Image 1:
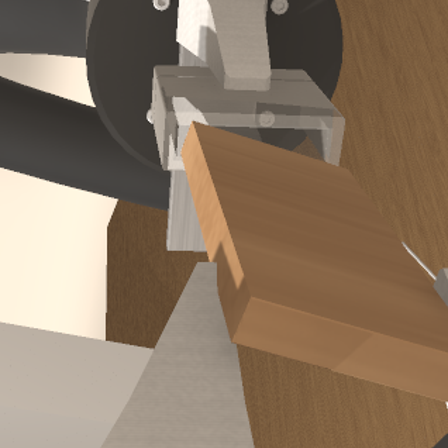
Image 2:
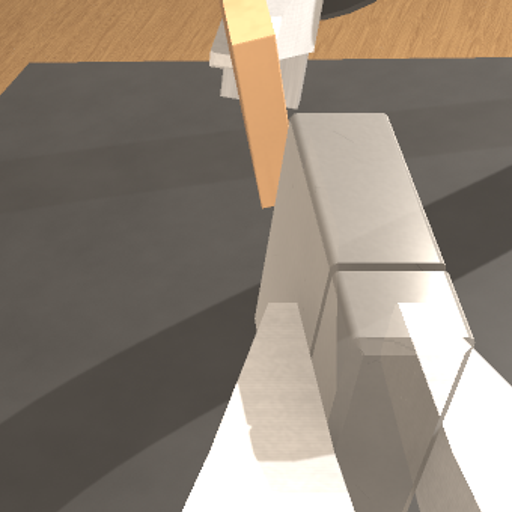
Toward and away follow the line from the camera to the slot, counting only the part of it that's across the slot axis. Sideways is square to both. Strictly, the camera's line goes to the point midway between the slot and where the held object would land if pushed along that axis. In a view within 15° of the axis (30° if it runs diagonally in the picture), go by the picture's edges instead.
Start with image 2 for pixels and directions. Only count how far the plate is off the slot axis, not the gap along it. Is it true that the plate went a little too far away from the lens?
No
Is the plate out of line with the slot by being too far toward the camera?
Yes
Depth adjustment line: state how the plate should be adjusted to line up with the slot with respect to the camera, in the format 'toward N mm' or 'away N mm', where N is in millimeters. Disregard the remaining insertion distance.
away 3.1 mm
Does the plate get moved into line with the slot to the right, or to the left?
right
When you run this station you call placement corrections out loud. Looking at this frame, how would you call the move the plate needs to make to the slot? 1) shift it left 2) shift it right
2
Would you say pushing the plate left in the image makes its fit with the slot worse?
Yes
